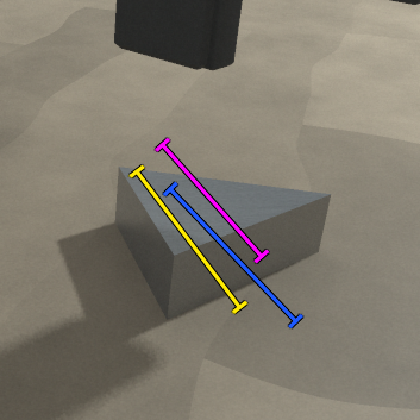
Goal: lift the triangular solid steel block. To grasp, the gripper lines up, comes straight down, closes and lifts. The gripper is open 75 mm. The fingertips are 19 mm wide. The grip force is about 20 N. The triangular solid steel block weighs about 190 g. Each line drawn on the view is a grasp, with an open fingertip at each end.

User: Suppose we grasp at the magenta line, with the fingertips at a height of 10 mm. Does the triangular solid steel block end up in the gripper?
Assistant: No.
